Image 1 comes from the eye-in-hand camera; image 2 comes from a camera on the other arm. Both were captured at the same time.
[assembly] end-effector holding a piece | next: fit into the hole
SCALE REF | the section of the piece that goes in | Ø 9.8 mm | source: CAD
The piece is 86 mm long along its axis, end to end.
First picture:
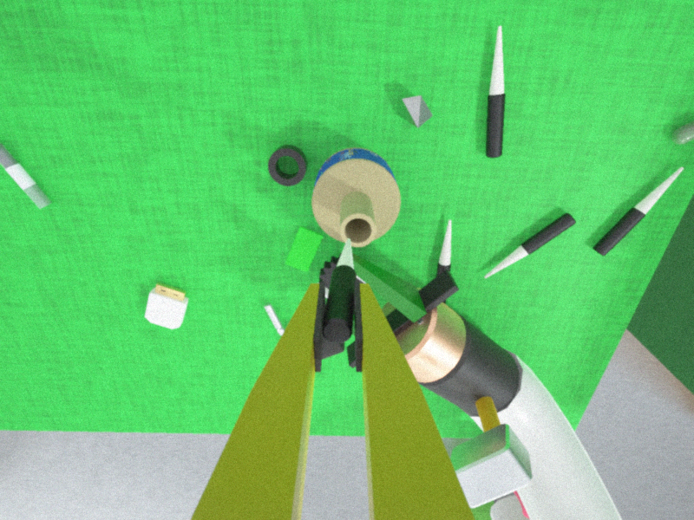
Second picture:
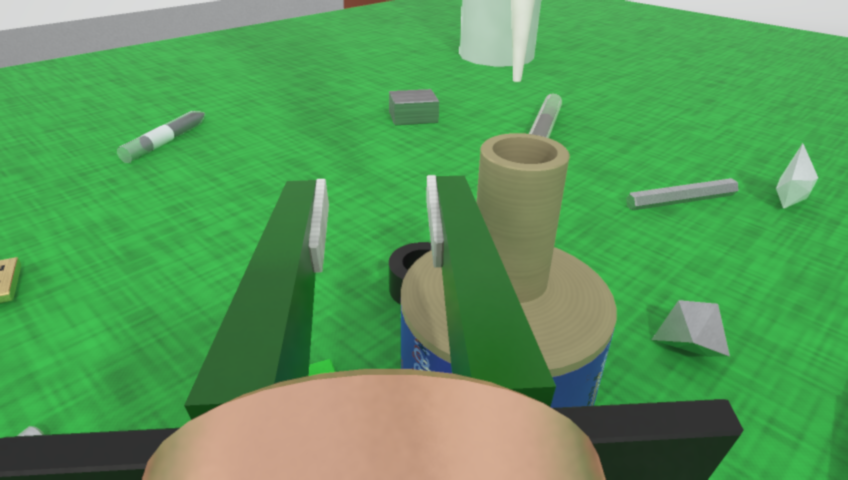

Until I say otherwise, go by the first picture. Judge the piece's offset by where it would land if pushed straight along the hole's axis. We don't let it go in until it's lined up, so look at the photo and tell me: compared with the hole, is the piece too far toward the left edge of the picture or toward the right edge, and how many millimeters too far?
Toward the left edge, 5.8 mm
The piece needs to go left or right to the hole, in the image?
Right
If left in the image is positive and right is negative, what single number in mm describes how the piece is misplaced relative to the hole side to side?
+5.8 mm
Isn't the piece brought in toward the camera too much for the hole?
Yes
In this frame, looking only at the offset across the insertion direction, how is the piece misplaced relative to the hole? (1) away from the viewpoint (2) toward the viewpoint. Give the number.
2
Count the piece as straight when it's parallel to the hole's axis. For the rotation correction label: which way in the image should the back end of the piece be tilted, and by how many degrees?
Right, 3°
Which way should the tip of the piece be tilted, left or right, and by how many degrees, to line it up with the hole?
Left, 3 degrees
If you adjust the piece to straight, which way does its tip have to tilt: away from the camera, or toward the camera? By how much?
Toward the camera, 2 degrees
